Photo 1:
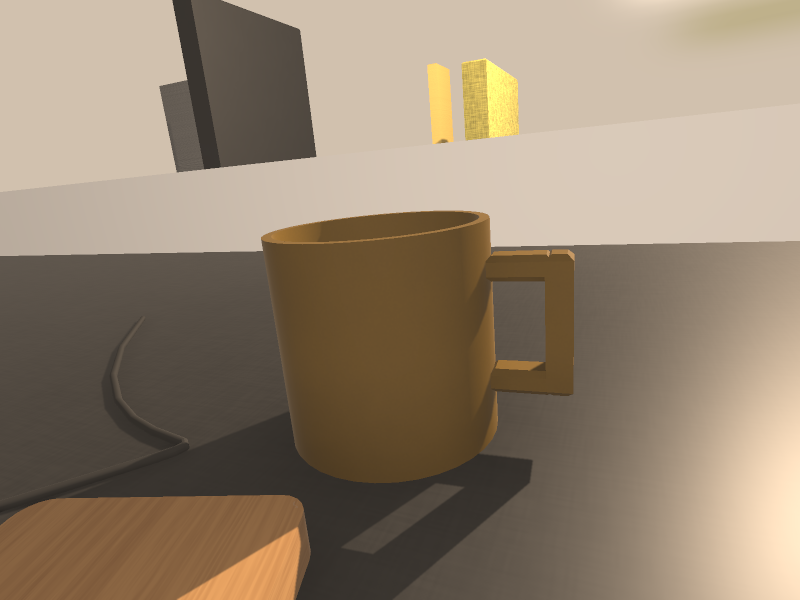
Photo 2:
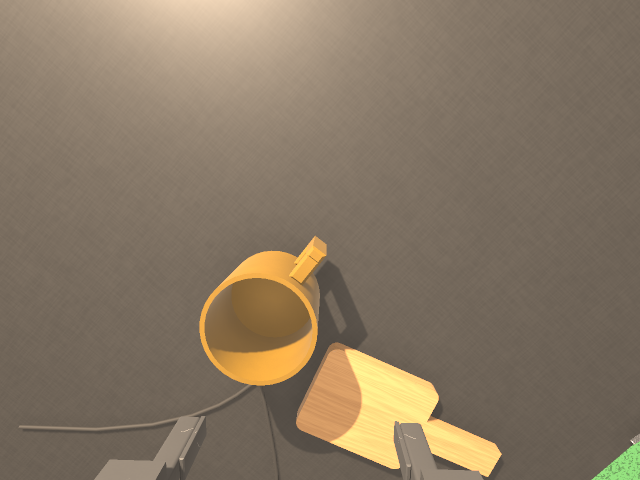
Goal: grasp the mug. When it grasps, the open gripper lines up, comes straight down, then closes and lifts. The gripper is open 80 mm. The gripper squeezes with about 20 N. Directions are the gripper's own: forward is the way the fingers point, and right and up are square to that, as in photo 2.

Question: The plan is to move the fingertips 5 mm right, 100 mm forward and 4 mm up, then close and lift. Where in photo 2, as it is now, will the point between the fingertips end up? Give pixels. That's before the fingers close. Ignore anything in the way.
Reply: (317, 328)

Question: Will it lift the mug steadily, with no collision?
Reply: No.

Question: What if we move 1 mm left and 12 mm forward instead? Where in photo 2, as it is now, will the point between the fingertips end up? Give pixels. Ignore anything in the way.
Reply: (299, 410)

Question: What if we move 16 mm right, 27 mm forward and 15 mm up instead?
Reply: (335, 365)

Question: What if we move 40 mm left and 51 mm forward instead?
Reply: (235, 367)

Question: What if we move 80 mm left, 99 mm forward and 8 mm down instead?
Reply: (194, 343)

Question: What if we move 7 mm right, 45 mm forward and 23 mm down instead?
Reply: (318, 413)

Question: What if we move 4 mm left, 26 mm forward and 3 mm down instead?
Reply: (295, 399)
